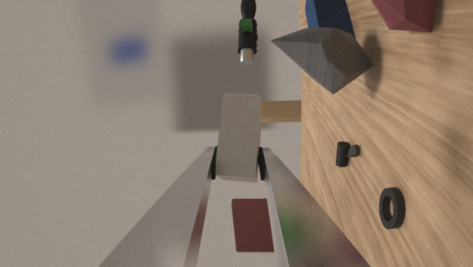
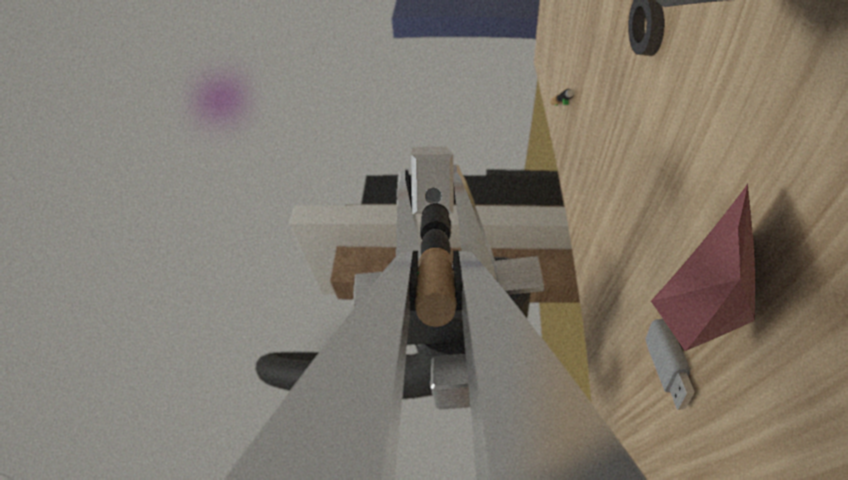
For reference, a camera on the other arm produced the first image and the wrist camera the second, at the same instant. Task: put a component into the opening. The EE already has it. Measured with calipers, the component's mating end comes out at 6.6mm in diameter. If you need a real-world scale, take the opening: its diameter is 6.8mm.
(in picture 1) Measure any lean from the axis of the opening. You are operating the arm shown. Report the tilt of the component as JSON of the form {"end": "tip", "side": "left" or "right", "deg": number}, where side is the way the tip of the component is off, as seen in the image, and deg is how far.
{"end": "tip", "side": "right", "deg": 3}

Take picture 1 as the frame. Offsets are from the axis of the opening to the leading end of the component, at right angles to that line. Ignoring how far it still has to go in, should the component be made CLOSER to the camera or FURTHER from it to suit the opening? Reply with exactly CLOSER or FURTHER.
FURTHER

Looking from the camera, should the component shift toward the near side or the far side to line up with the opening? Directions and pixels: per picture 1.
Far side

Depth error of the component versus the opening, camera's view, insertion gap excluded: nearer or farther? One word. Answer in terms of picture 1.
nearer

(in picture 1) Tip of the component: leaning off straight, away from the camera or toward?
Away

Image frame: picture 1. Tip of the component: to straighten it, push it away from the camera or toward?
Toward
